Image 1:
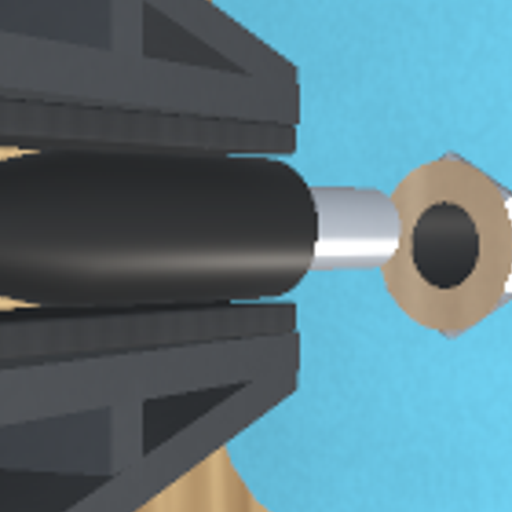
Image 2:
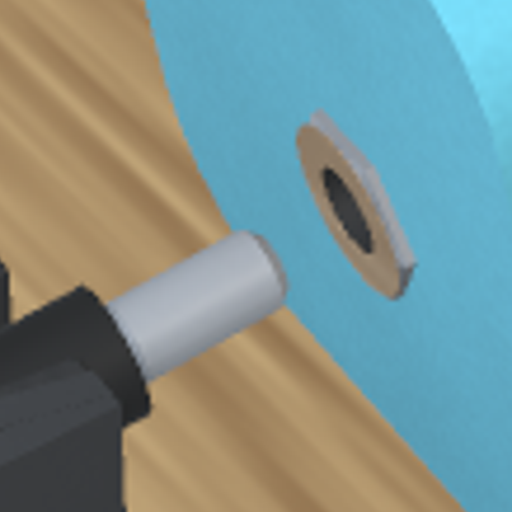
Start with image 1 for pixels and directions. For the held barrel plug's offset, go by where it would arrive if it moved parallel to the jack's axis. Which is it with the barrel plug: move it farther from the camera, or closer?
Move it closer to the camera, 2.0 mm.
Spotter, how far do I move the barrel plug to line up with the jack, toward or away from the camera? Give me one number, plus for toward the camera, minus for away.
+2.0 mm
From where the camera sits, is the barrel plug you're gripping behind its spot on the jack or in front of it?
Behind
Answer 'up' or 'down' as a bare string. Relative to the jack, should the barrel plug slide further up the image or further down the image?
down
